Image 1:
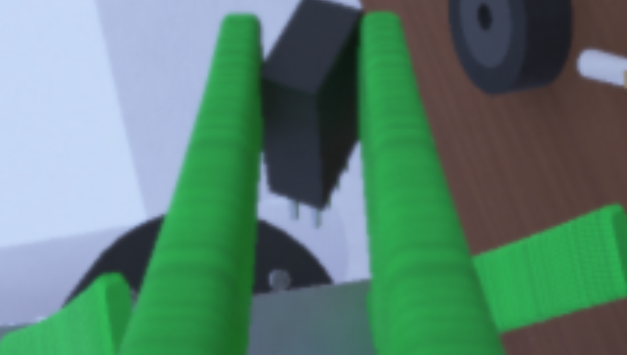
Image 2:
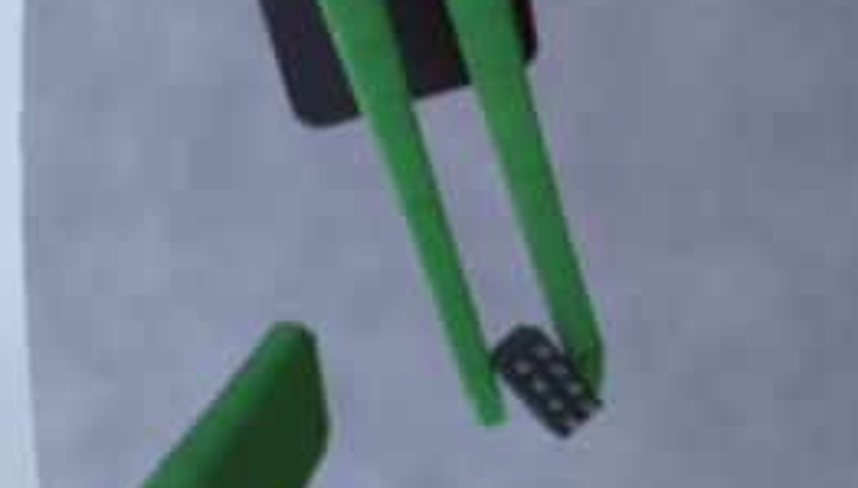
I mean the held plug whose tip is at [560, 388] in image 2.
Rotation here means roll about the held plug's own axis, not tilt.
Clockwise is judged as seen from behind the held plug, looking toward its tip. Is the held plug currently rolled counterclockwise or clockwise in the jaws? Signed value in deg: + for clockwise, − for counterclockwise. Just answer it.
24
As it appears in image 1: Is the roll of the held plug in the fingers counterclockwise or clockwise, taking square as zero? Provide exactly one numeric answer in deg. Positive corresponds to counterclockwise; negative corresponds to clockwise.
-24
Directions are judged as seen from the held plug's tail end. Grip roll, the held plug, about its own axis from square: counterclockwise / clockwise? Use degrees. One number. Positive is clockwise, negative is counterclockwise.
24
